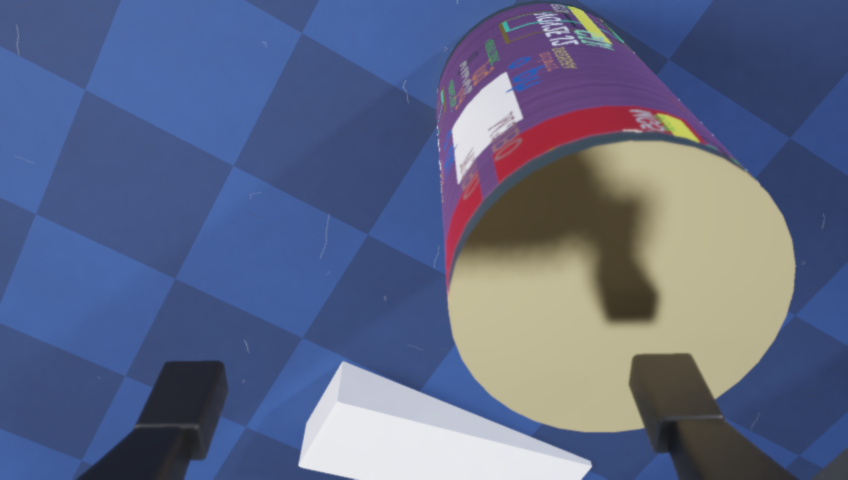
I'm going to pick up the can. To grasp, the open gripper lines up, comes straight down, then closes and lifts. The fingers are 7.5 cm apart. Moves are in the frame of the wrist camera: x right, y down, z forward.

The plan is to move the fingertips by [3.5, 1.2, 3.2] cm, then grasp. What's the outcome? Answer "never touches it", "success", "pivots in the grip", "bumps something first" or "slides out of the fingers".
slides out of the fingers

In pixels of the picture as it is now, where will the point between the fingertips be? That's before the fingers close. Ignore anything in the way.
[579, 401]

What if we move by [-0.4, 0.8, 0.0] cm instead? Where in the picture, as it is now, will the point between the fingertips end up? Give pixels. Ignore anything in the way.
[404, 418]

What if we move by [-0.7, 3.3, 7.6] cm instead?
[403, 444]

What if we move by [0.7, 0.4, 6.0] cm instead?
[452, 349]
